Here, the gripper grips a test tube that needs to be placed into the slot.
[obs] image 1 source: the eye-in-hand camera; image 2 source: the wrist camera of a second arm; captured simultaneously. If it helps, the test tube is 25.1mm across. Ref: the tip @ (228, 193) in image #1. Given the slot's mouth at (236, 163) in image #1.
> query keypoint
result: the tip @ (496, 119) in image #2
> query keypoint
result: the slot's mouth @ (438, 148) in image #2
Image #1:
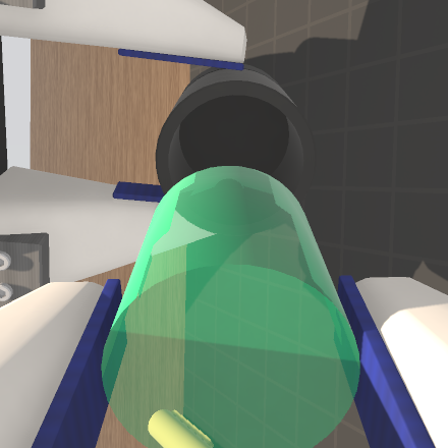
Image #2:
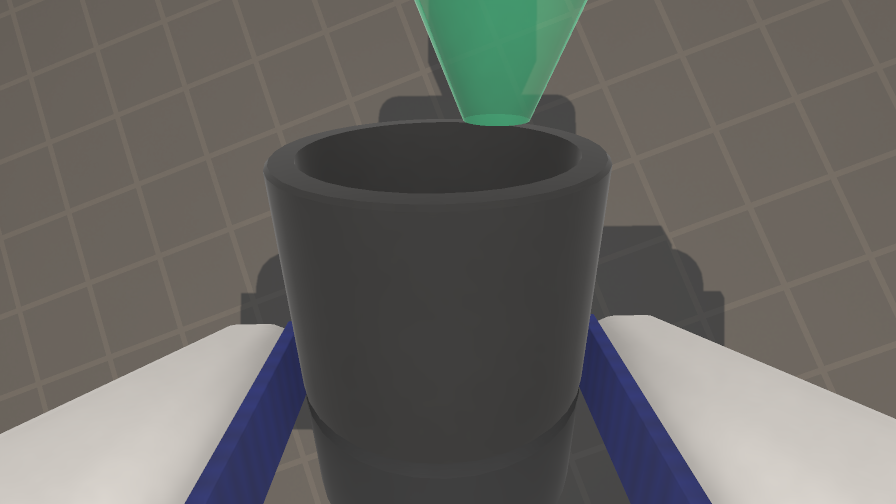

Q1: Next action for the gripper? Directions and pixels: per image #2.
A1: Shift the test tube 0.6 cm left. Then push it straight in.
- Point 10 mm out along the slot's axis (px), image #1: (237, 179)
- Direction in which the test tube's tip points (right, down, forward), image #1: [-0.01, -0.37, 0.93]
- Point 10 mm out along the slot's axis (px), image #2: (435, 36)
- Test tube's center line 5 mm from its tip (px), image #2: (498, 62)
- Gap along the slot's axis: 0.3 cm
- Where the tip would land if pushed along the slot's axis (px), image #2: (495, 149)
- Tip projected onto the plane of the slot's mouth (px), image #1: (228, 188)
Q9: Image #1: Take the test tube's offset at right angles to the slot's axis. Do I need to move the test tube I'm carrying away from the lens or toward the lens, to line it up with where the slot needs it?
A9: I need to move it toward the lens.
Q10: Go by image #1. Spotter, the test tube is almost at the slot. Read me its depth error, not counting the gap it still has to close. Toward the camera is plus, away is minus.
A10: -5 mm
